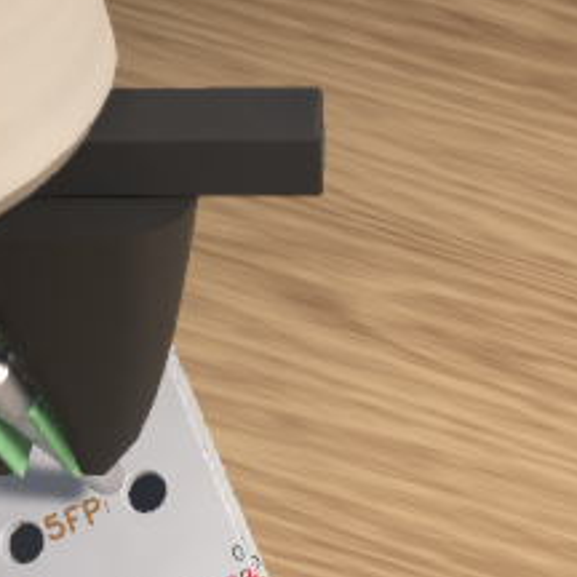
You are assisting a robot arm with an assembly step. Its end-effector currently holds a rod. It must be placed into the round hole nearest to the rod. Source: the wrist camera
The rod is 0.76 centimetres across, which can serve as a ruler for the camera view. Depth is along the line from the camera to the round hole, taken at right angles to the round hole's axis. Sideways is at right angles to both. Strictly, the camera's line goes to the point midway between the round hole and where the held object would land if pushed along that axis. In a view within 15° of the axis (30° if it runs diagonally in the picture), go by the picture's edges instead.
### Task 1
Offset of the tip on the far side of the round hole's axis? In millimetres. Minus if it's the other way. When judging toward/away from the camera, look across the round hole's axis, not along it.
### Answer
3.5
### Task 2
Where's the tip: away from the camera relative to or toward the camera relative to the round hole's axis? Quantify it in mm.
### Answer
Away, 3.5 mm
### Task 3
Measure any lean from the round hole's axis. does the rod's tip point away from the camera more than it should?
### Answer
yes
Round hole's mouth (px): (144, 491)
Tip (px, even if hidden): (108, 479)
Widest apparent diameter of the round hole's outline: 42 px
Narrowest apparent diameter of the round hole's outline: 41 px
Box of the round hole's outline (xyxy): [123, 470, 165, 512]
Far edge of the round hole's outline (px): (126, 480)
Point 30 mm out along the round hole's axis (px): (85, 455)
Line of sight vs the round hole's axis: 23°
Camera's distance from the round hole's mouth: 14.8 cm
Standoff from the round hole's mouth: 10.6 mm
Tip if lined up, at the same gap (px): (126, 480)
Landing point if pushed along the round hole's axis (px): (127, 490)
